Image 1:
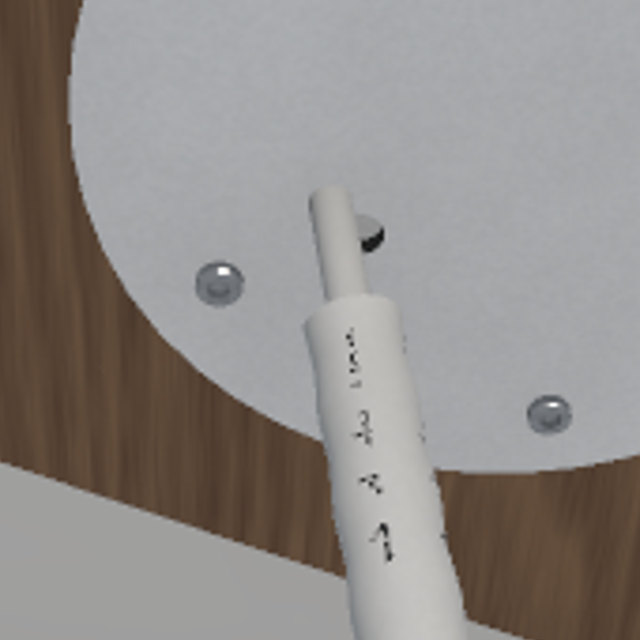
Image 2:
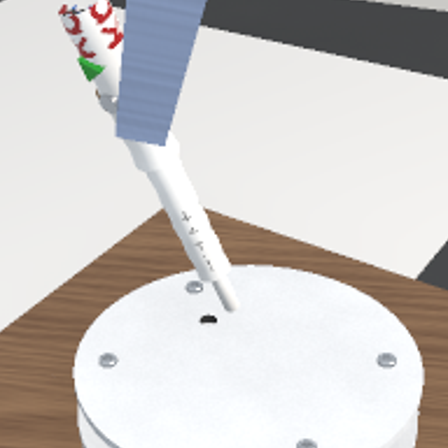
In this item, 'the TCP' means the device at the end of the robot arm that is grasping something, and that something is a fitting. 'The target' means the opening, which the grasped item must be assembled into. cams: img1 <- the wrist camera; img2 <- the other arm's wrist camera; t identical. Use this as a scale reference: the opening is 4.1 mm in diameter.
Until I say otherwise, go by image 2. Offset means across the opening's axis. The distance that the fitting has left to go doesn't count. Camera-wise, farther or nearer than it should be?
Farther
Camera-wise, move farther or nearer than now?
Nearer
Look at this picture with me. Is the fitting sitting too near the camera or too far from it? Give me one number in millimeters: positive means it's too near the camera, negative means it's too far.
-2 mm
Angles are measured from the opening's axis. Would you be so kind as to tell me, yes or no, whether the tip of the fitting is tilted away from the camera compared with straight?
Yes
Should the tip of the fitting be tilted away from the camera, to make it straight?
No
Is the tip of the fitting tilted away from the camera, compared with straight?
Yes
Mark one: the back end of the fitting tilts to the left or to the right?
left
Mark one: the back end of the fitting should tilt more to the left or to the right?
right
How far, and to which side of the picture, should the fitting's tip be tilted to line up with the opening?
20° to the left
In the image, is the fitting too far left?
No
